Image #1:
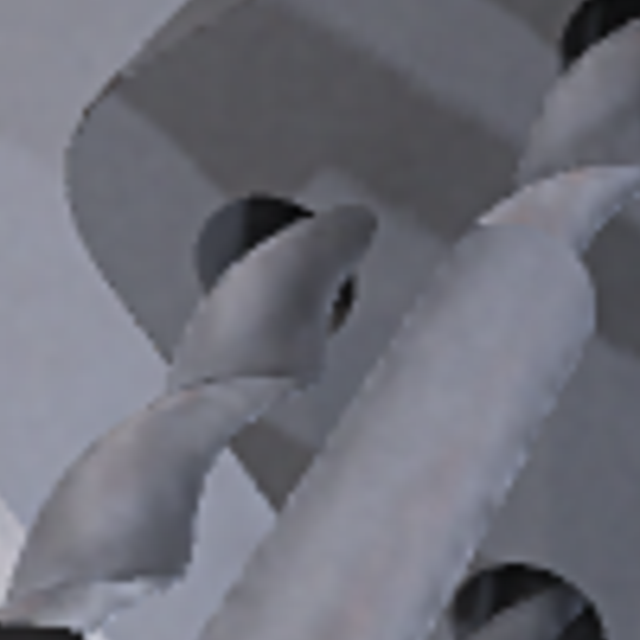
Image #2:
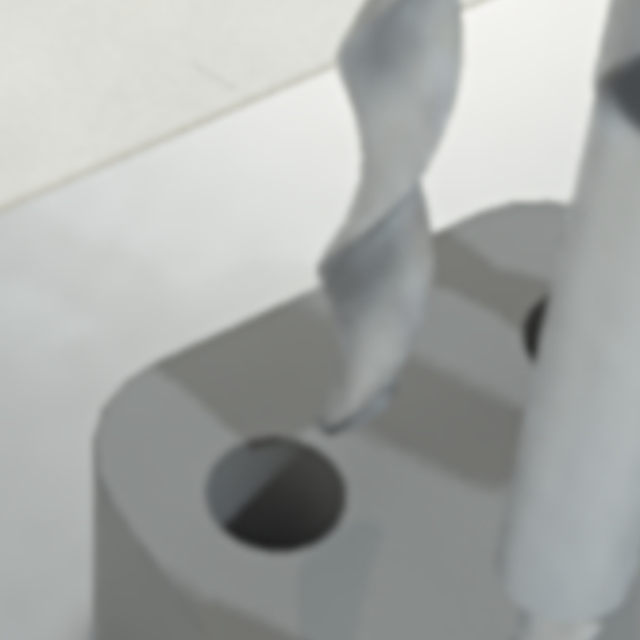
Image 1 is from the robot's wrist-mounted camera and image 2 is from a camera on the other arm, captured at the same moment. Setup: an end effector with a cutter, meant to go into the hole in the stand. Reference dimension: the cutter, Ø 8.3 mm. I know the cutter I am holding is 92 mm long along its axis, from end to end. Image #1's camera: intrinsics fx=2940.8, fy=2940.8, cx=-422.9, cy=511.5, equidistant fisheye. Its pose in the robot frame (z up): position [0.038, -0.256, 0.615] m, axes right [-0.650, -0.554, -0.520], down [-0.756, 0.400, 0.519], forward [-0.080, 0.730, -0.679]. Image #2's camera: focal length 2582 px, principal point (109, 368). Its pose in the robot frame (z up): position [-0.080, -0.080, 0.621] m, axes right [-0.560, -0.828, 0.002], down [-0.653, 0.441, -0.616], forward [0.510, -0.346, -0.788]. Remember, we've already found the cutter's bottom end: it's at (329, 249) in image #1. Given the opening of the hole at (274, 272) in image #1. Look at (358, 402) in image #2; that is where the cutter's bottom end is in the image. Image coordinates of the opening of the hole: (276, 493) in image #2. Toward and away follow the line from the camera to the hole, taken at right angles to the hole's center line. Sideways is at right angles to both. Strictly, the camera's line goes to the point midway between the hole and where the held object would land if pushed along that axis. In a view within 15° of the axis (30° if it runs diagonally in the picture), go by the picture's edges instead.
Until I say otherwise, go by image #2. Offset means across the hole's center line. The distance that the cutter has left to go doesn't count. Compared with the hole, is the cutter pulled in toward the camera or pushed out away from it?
Pushed out

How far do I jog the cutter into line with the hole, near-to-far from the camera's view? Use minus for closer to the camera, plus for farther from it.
-5.5 mm

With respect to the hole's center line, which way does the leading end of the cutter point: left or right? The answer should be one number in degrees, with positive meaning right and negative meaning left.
0

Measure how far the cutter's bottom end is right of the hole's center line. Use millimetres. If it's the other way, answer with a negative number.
5.4

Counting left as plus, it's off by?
-5.4 mm
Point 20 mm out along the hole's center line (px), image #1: (157, 430)
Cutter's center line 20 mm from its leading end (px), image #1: (209, 411)
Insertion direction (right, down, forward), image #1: [0.52, -0.52, 0.68]
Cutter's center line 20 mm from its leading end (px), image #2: (379, 225)
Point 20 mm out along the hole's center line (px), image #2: (291, 327)
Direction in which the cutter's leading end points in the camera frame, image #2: [0.00, 0.62, 0.78]
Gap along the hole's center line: 5.3 mm
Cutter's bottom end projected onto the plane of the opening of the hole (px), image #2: (353, 443)
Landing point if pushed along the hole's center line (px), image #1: (356, 211)

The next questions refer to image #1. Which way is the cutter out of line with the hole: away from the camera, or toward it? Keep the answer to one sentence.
It is out of line toward the camera.

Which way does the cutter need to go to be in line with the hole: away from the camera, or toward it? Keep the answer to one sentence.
It needs to go away from the camera.

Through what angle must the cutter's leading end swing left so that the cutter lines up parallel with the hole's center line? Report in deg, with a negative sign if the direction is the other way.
0
